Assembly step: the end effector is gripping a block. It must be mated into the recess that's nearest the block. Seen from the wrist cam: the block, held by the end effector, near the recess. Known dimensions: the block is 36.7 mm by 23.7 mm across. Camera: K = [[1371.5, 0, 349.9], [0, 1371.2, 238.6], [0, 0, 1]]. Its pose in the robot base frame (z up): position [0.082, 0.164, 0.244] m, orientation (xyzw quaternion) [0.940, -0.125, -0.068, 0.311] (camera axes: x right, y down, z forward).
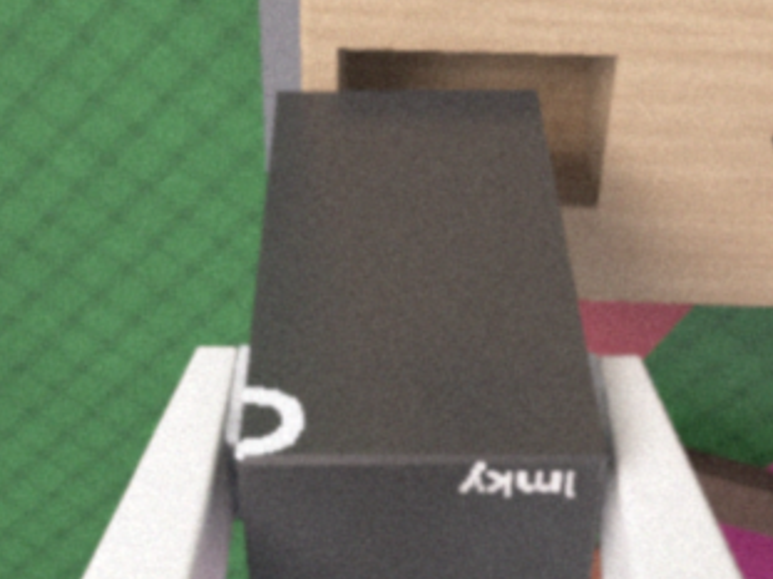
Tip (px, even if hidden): (405, 158)
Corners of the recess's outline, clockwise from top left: (336, 47), (618, 54), (597, 207), (337, 199)
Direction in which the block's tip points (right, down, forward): [0.01, -0.59, 0.81]
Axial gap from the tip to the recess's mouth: 0.9 mm
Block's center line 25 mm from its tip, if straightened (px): (402, 263)
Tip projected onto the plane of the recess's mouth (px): (406, 154)

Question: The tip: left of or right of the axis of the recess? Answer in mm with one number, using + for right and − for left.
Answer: -9.6

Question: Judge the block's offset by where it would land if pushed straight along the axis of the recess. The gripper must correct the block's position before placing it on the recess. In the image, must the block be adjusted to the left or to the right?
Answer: To the right

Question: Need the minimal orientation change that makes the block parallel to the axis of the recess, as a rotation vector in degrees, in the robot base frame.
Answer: [0, -2, 0]

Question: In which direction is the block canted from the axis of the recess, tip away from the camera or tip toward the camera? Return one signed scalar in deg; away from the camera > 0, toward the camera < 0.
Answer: 1

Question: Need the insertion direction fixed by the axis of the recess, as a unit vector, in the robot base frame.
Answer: [0.00, 0.00, -1.00]

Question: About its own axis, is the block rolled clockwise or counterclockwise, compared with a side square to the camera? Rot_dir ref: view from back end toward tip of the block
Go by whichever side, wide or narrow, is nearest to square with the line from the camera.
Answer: Clockwise

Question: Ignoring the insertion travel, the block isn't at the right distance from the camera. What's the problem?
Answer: It's too far from the camera.

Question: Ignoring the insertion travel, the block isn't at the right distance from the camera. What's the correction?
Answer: Bring it closer to the camera.

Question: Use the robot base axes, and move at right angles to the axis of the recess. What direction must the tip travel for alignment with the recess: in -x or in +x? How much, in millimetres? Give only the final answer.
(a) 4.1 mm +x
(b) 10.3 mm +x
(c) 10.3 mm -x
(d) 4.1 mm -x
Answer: b

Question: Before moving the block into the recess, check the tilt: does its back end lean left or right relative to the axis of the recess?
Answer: Right

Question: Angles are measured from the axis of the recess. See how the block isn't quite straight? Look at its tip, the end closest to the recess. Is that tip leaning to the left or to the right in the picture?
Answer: Left
